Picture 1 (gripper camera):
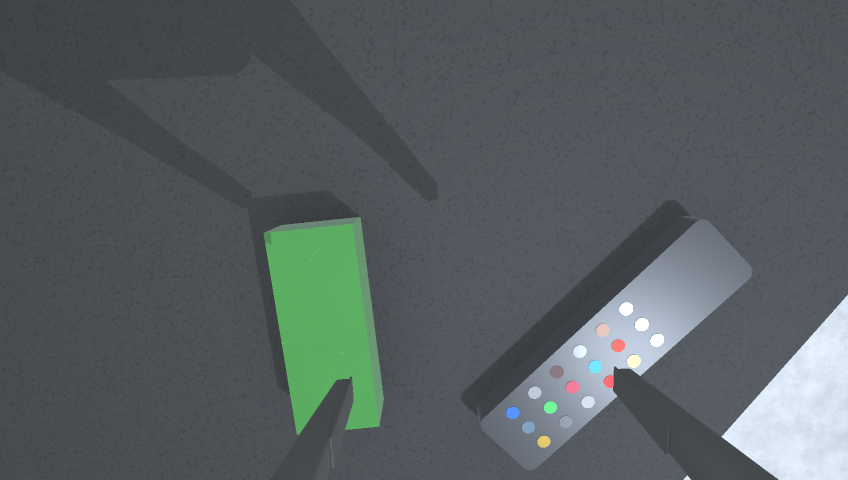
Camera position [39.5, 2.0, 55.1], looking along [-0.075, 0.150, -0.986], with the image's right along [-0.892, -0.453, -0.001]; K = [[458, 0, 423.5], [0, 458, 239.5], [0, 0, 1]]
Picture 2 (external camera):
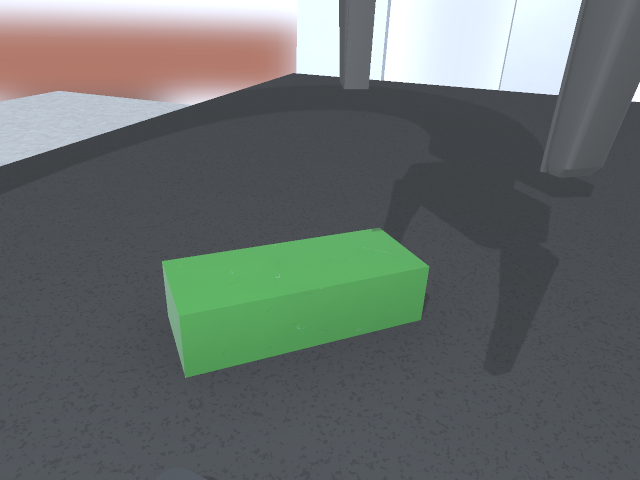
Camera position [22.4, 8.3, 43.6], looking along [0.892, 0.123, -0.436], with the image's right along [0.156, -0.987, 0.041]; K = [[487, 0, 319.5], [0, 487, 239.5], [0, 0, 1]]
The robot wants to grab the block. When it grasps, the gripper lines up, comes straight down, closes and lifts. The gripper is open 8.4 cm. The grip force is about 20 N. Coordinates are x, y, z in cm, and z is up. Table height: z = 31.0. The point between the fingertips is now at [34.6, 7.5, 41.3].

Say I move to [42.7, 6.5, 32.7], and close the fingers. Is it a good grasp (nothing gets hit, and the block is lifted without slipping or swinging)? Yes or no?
No

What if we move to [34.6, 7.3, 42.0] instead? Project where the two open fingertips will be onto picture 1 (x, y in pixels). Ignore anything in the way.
[351, 395] and [626, 384]

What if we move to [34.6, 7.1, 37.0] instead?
[372, 331] and [575, 324]

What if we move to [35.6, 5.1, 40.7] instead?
[358, 305] and [616, 295]
